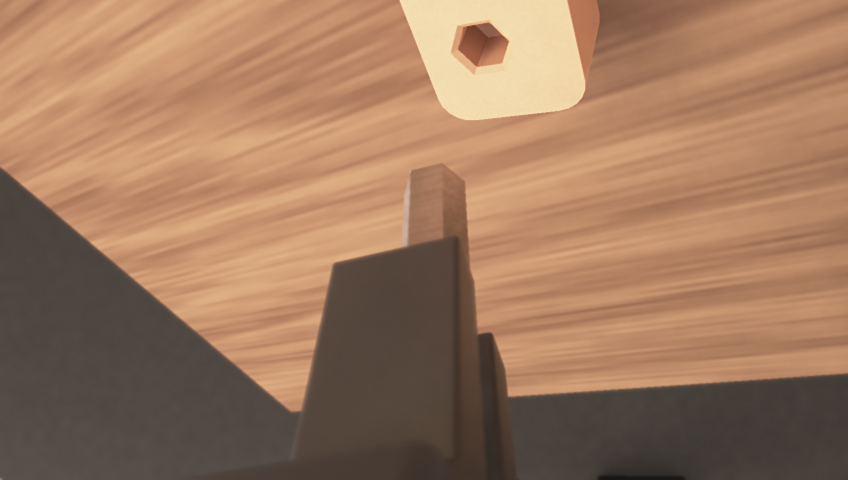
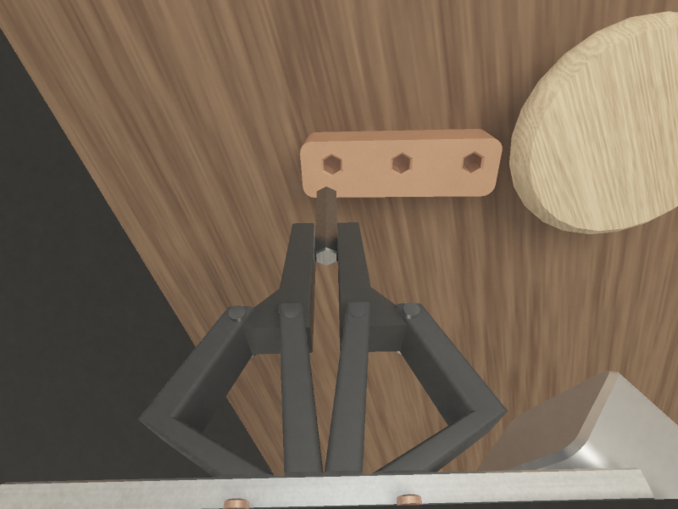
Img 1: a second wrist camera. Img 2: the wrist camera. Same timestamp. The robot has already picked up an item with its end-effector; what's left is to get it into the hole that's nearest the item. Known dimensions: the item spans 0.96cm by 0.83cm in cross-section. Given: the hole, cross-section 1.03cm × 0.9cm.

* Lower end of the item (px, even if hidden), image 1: (434, 186)
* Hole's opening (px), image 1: (481, 48)
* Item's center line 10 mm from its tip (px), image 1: (434, 227)
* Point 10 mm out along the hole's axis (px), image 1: (469, 79)
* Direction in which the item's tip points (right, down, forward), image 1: [0.02, -0.64, 0.77]
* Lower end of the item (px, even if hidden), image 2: (326, 194)
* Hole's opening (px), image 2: (331, 165)
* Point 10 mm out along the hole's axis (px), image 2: (330, 171)
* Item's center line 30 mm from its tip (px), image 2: (326, 244)
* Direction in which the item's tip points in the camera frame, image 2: [-0.02, -0.73, 0.68]
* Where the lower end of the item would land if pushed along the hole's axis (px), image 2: (333, 168)
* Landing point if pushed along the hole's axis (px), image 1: (488, 44)
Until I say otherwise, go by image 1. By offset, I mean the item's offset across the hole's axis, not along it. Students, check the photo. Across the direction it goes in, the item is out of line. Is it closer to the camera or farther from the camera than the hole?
Closer
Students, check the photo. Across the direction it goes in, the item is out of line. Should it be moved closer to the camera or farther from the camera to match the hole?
Farther
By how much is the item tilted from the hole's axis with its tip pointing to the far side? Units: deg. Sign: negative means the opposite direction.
13
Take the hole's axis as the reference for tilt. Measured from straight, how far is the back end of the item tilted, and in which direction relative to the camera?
13°, toward the camera
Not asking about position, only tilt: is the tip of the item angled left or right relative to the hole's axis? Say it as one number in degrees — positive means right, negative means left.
-12
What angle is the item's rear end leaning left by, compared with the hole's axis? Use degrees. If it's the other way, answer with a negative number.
-12
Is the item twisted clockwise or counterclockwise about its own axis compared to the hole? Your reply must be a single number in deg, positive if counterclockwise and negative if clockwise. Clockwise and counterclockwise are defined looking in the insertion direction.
-2
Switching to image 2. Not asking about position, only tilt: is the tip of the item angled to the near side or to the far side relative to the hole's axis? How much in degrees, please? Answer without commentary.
Near side, 16°
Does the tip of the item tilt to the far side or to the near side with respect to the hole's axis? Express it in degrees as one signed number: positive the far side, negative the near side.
-16
